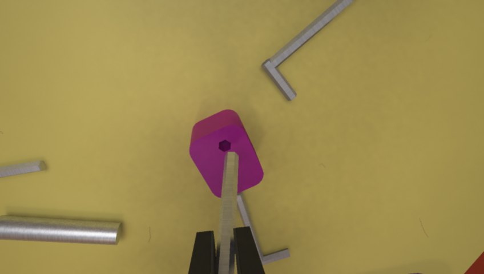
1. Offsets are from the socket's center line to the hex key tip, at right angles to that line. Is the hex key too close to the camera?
No.

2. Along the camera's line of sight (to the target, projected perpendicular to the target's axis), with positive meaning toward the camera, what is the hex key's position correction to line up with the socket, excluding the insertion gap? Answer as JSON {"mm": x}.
{"mm": 1.1}

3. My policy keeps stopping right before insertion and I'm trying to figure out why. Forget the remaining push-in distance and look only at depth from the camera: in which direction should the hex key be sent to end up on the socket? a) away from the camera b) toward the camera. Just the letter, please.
b

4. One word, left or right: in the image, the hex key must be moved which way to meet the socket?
left

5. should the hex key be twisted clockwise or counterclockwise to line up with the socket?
counterclockwise

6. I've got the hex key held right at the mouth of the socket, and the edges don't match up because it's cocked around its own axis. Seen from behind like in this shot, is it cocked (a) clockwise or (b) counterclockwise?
a

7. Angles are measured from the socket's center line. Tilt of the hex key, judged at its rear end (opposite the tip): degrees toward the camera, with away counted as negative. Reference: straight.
-19°

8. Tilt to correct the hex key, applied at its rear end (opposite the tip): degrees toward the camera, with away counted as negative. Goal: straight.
19°

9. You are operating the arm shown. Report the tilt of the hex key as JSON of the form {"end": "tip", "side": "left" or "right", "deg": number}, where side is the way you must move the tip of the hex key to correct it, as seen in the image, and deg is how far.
{"end": "tip", "side": "left", "deg": 10}

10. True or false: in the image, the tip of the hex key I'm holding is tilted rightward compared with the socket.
True
